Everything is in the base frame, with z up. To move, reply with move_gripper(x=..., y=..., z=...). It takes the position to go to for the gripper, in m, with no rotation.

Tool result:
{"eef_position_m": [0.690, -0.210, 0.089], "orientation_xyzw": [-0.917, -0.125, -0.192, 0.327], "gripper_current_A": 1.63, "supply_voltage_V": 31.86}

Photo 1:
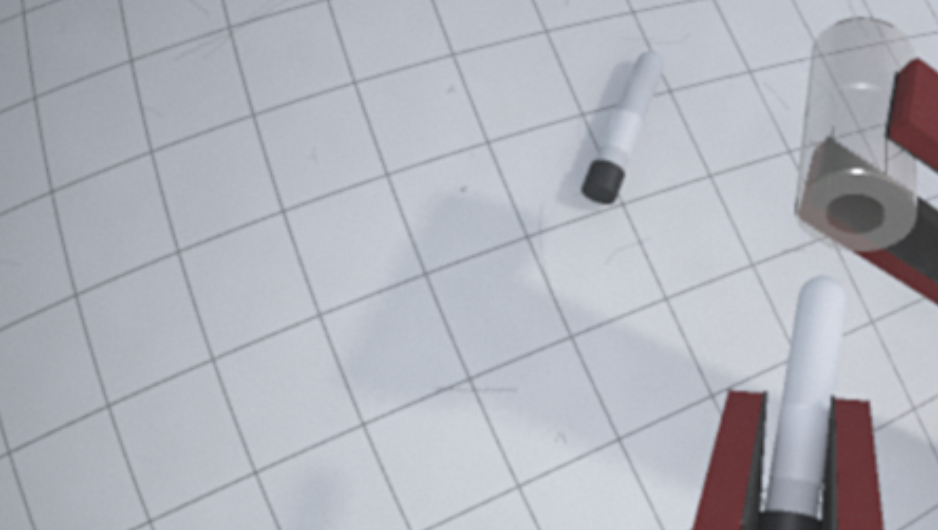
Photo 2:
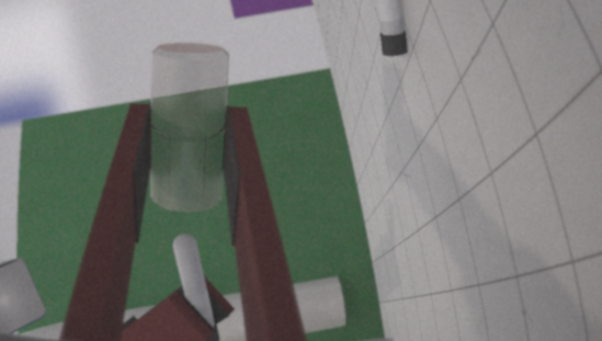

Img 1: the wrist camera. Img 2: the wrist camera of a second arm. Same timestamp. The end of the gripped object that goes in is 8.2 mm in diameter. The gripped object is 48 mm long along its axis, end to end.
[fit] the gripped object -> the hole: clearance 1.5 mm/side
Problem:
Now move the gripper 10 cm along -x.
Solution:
move_gripper(x=0.590, y=-0.210, z=0.089)

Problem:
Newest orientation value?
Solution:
[-0.917, -0.125, -0.192, 0.327]
